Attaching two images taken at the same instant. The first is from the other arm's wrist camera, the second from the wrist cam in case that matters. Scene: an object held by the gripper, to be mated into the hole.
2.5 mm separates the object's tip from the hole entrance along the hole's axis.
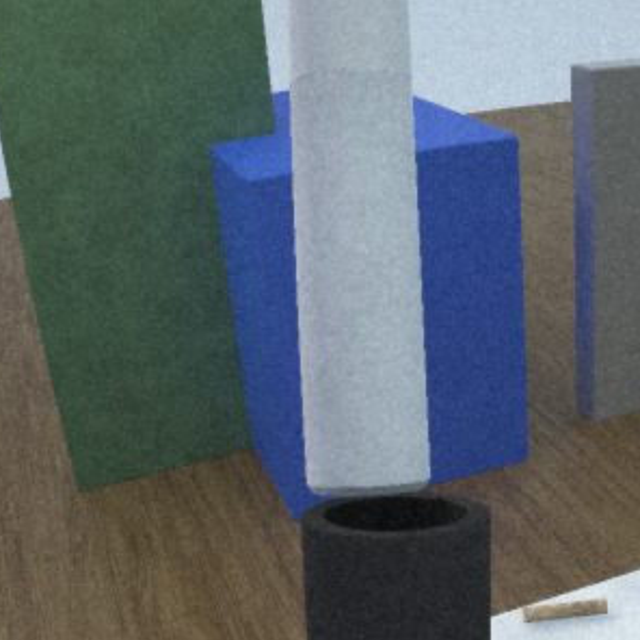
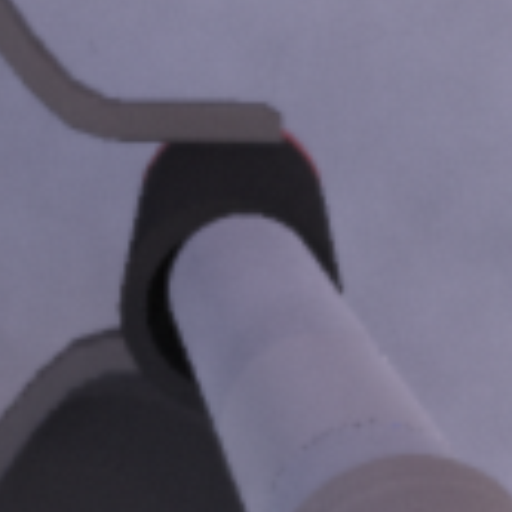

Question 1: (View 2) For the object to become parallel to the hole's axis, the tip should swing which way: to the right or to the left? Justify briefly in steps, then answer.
Tip at [242, 286]
50 mm back along its center line: [328, 447]
If it were straight, that would be at [247, 465]
The difference has a component of 82.1 px to the right
At about 14.66 px/mm, that's 82.1 / 14.66 = 5.6 mm
Its rear end leans asin(5.6 / 50) = 6° that way, so its tip points to the left
So: right

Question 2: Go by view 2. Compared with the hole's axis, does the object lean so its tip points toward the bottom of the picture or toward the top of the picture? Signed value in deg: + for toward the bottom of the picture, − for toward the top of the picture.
1

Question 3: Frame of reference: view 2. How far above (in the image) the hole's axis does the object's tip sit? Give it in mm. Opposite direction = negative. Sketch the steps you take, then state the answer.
Tip at [242, 286], hole at [231, 309]
Gap along the axis ≈ 2.5 mm
Pushed straight in, it lands at [242, 279]
Its miss has a component of 29.3 px toward the top of the picture
Scale that way ≈ 10.61 px/mm
Offset = 29.3 / 10.61 = 2.8 mm
So: 2.8
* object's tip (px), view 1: [369, 489]
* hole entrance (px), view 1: [395, 512]
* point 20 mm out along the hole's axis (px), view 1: [390, 328]
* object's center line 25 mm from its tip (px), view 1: [358, 259]
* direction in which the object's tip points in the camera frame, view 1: [0.05, 0.99, 0.09]
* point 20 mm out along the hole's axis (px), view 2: [231, 371]
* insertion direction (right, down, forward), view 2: [-0.12, -0.14, 0.98]
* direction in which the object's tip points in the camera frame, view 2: [-0.23, -0.12, 0.97]
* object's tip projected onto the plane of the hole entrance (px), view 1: [369, 511]
